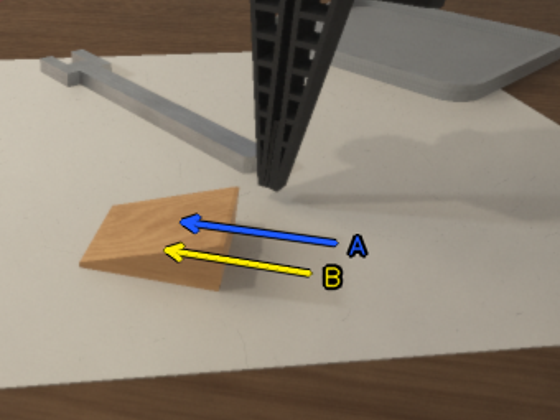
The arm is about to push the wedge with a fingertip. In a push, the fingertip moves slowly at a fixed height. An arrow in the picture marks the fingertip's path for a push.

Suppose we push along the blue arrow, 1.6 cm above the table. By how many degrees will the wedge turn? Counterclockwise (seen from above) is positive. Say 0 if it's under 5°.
0
